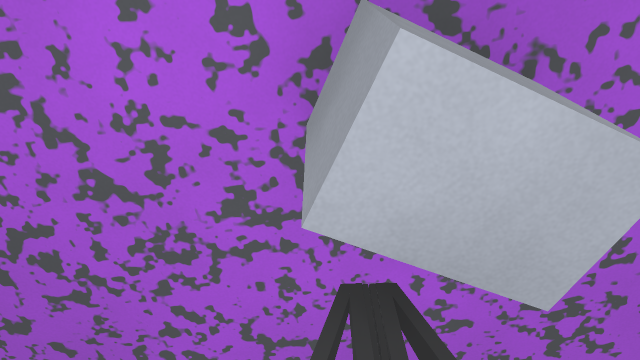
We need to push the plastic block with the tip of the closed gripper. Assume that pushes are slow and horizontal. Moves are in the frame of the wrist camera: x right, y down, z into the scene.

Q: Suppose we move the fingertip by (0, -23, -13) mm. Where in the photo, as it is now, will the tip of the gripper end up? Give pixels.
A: (377, 183)

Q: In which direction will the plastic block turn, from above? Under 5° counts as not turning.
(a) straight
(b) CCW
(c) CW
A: c
